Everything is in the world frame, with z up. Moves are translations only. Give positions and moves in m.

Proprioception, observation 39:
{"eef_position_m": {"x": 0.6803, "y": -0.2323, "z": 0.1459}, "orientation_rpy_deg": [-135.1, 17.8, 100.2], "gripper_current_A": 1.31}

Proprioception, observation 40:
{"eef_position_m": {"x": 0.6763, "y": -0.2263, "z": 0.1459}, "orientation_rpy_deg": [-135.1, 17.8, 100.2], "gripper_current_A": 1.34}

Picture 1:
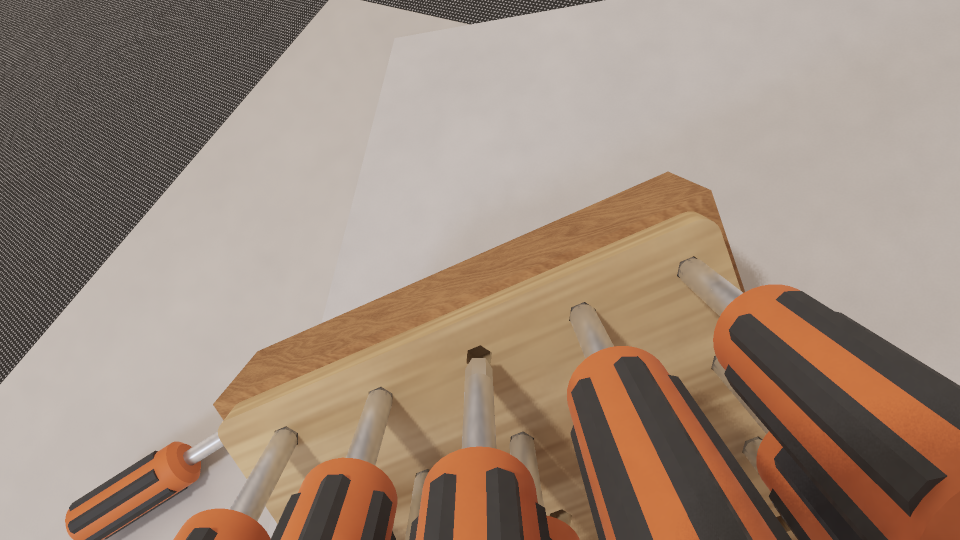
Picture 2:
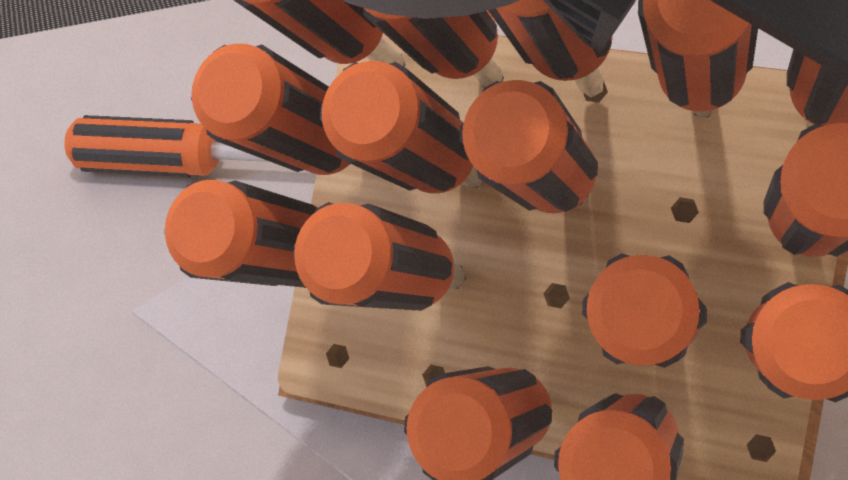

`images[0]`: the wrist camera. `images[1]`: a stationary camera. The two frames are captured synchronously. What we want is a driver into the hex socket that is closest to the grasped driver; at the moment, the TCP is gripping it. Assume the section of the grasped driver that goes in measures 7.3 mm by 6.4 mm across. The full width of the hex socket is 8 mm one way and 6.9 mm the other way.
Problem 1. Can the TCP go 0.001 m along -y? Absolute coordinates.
{"x": 0.6763, "y": -0.2273, "z": 0.1459}

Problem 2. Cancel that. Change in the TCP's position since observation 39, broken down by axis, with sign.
{"x": -0.0040, "y": 0.0060, "z": 0.0000}
